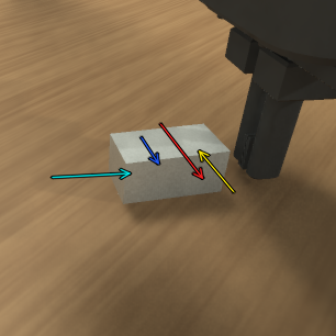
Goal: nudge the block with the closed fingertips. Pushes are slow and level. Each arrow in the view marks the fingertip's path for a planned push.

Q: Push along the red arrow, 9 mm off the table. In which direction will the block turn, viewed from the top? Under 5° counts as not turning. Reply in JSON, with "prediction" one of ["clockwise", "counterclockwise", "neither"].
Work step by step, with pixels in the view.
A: The push goes from (160, 124) to (202, 177).
In the view, it goes mostly down.
The center of mass is at (165, 162).
The push's line passes right of the center of mass.
Pushing down, right of the center of mass, turns it clockwise.
Answer: {"prediction": "clockwise"}
